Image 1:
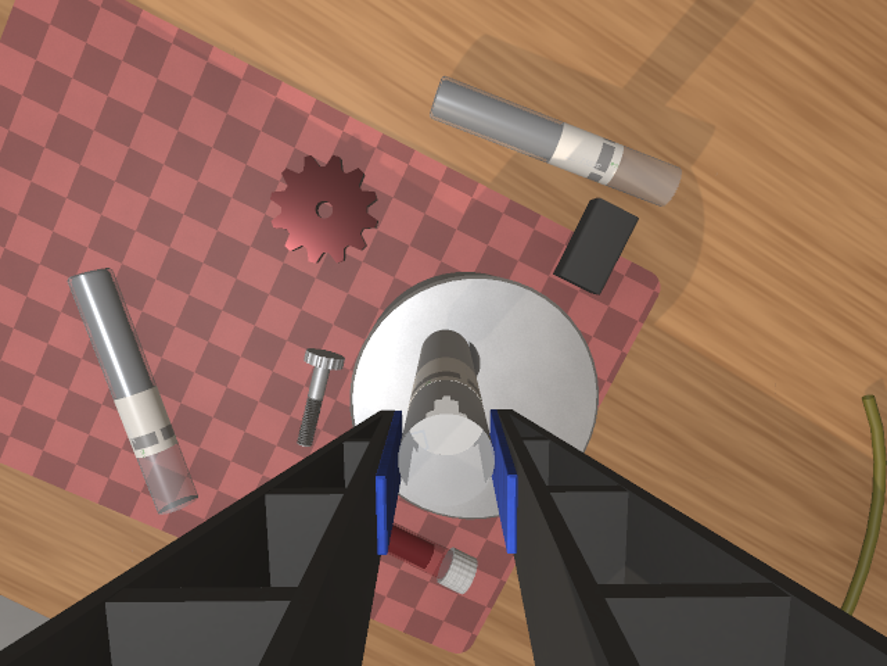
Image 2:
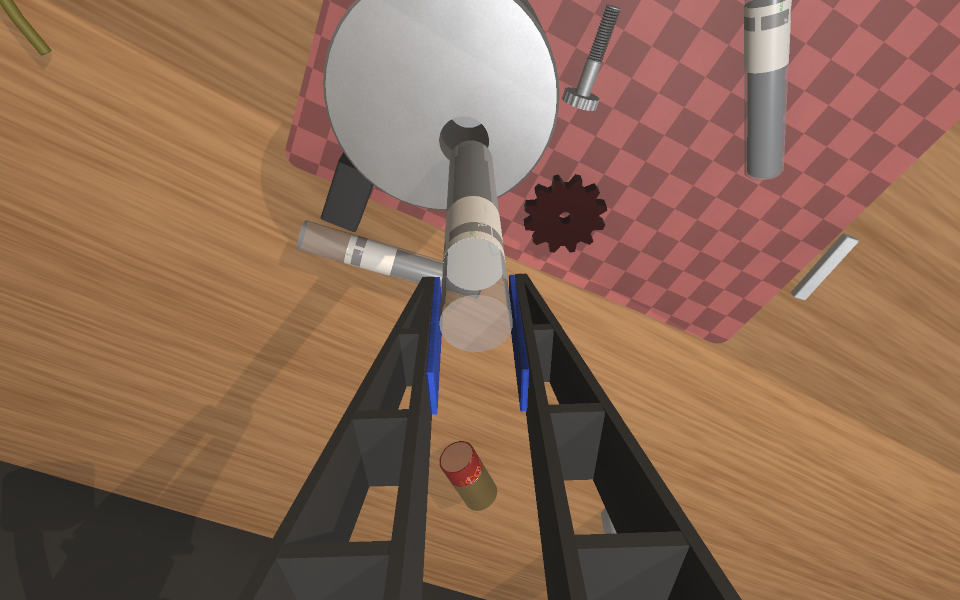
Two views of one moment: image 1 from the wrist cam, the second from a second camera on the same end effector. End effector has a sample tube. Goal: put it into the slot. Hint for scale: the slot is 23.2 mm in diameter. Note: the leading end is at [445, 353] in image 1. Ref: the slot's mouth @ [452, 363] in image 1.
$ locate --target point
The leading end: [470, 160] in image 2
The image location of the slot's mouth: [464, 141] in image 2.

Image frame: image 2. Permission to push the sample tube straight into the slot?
Not yet. Swing the sample tube's tail end 3 deg left, pivoting on its leading end. Move the sample tube 4.1 mm left and 5.2 mm toward the camera. Then slide it straight in.
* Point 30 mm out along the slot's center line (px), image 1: [457, 378]
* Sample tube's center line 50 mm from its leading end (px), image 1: [445, 382]
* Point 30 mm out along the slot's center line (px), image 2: [460, 167]
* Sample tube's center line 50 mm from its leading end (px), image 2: [472, 209]
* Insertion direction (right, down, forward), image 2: [0.03, -0.60, 0.80]
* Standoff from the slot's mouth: 8.9 mm
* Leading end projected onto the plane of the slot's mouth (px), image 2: [471, 153]
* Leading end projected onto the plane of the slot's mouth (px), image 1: [444, 350]
